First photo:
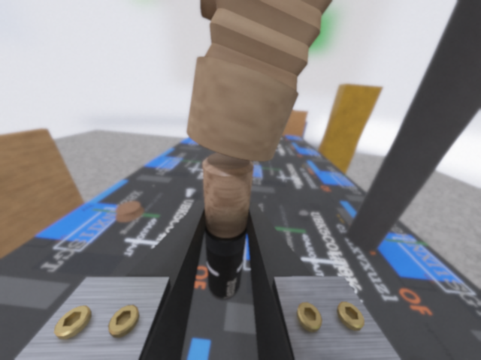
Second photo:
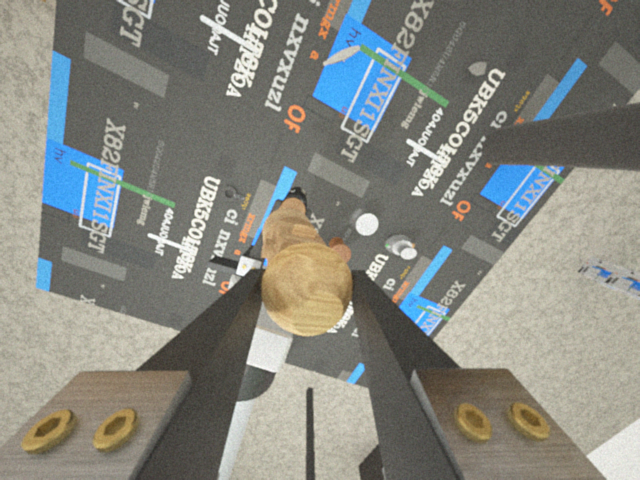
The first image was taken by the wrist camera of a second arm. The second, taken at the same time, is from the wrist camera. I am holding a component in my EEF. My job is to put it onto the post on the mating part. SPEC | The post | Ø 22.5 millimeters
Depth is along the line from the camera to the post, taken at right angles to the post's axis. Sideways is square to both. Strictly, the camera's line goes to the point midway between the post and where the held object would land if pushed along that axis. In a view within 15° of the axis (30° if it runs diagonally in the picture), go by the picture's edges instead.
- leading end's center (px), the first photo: [231, 142]
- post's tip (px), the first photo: [228, 159]
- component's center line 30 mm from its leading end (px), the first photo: [257, 49]
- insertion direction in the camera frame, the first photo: [-0.07, 0.86, 0.51]
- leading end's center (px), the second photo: [287, 230]
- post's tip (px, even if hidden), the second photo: [288, 222]
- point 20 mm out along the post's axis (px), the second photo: [285, 231]
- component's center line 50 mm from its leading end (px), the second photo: [299, 265]
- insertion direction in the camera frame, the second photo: [-0.04, -0.38, 0.93]
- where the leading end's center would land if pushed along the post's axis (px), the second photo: [288, 227]
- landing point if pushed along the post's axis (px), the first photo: [230, 162]
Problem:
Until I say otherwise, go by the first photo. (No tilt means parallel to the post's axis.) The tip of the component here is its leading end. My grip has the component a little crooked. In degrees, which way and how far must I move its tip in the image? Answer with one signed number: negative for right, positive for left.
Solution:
-13°
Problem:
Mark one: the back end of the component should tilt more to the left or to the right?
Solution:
left
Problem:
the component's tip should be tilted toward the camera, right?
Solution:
no
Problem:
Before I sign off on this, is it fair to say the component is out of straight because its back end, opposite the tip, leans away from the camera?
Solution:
Yes
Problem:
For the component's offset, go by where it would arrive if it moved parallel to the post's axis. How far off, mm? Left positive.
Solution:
-0.8 mm
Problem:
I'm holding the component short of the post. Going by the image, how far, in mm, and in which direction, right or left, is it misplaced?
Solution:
0.8 mm, right
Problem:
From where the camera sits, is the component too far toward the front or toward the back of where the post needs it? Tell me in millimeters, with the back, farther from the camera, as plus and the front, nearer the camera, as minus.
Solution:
-3.4 mm
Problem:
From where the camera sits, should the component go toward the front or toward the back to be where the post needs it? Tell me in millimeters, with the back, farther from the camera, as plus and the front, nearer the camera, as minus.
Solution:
+3.4 mm
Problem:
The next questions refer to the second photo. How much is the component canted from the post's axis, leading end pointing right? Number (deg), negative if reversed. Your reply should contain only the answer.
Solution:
-13
